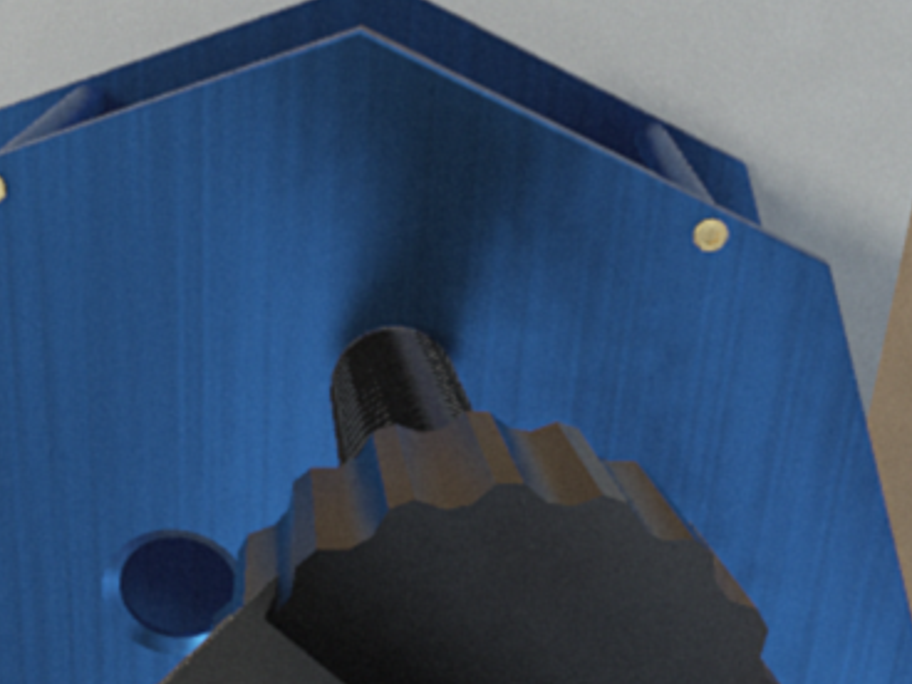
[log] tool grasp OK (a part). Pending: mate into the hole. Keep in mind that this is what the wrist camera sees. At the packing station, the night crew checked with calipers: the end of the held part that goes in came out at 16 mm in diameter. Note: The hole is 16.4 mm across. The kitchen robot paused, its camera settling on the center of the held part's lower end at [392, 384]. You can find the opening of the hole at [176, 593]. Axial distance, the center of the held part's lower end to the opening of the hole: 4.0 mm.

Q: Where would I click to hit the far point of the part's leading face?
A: [379, 438]
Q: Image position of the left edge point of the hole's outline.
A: [117, 581]
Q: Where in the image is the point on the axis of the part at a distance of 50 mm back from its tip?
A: [435, 535]
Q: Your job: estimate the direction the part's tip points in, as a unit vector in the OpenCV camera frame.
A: [-0.11, -0.29, 0.95]
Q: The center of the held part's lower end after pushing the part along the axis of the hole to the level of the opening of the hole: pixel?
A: [393, 372]
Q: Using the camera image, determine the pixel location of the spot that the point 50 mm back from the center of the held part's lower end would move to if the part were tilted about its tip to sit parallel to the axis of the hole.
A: [375, 596]
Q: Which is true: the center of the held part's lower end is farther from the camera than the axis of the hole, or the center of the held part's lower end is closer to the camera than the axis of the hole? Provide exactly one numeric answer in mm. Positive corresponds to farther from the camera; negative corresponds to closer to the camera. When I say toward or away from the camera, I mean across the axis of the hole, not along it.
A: -39
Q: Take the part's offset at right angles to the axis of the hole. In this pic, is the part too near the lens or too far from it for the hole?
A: Too near
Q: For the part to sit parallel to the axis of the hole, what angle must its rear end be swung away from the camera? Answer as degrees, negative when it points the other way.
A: 8
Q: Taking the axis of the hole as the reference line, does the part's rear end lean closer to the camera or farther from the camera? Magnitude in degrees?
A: closer, 8°
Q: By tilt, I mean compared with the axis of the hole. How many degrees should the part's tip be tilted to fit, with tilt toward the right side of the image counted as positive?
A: 5°
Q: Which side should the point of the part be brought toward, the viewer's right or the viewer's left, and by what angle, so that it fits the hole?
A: The viewer's right, 5°
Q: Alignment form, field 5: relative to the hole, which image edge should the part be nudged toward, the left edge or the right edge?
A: Left edge
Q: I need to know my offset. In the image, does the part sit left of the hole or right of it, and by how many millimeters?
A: Right of it, 21 mm
